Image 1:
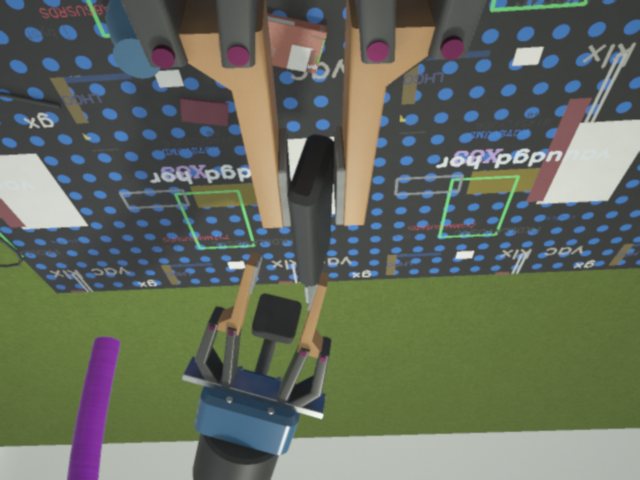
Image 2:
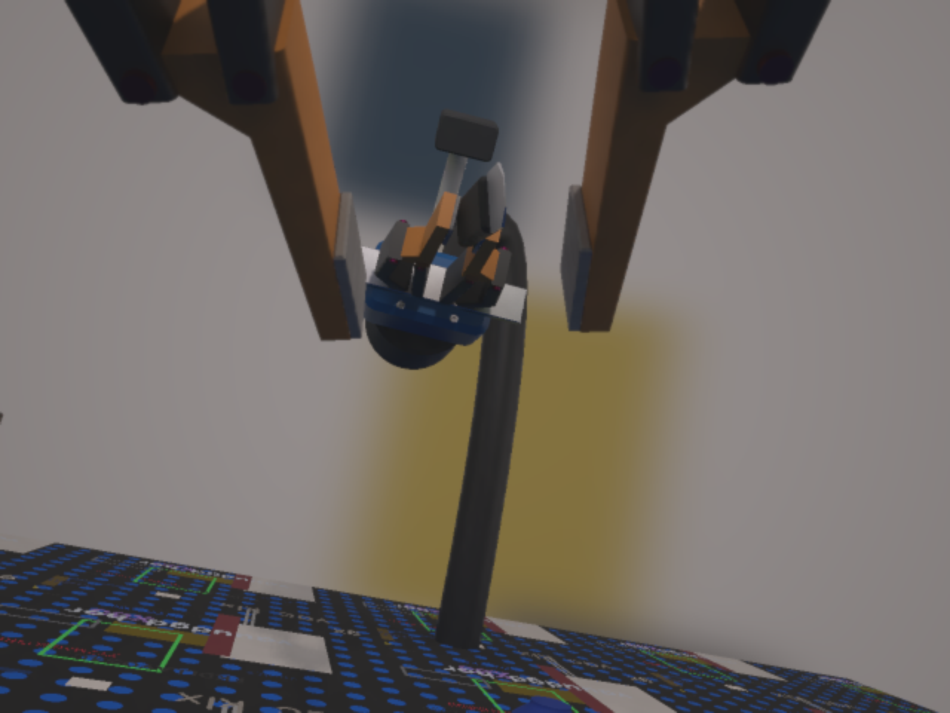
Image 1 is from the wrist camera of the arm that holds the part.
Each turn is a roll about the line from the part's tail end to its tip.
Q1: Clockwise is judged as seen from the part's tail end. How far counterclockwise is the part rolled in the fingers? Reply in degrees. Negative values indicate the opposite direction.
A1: -18
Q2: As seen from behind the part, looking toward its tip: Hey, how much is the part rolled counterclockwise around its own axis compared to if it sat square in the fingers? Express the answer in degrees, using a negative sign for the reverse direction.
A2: -18
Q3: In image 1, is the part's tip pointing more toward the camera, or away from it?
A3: away
